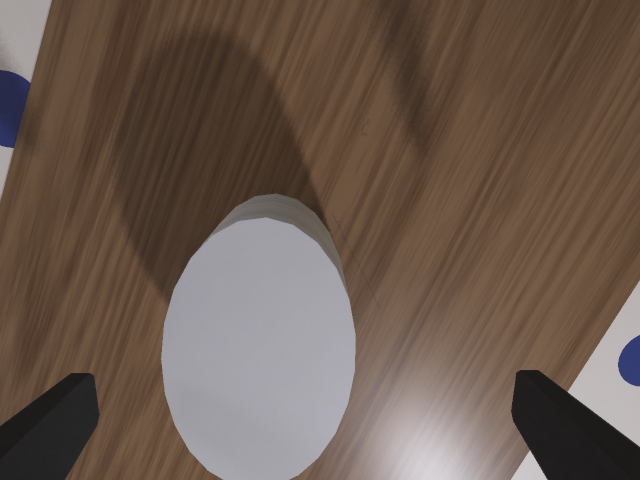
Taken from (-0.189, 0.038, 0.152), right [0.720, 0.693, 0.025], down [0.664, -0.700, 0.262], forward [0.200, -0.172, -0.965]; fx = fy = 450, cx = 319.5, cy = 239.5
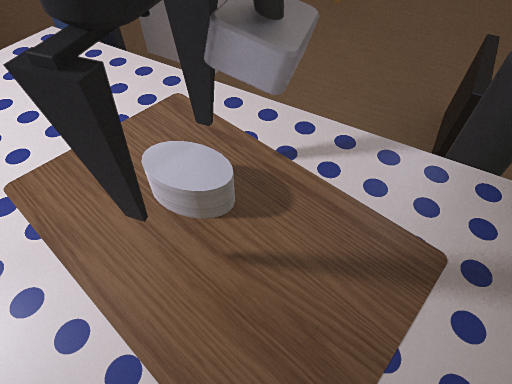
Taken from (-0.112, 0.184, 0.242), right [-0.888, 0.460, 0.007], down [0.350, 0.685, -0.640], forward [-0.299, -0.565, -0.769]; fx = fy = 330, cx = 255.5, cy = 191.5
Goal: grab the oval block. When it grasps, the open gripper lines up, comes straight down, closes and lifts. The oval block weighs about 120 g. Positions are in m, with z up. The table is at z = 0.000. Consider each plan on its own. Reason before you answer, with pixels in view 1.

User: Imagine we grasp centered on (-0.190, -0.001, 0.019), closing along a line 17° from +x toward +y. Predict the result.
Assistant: Open fingertips: (40, 131) and (372, 289)
Their height above the table: 0.019 m
Way in: clear.
The fingers overlap it by 0.019 m from their tips.
They meet a corner or a slope.
That's too steep for friction to hold.
Answer: It slips out as the fingers close.

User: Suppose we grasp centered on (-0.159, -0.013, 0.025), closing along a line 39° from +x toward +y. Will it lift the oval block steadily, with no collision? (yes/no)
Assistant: Open fingertips: (85, 300) and (437, 322)
Their height above the table: 0.025 m
Way in: clear.
The fingers overlap it by 0.013 m from their tips.
Width at the pads: 0.053 m
Once gripped, the pads press on it about 5° from head-on.
Weight: about 120 g
Center of mass: (265, 333), 0.010 m horizontally from the middle of where it's gripped
The pads can hold that.
Answer: yes
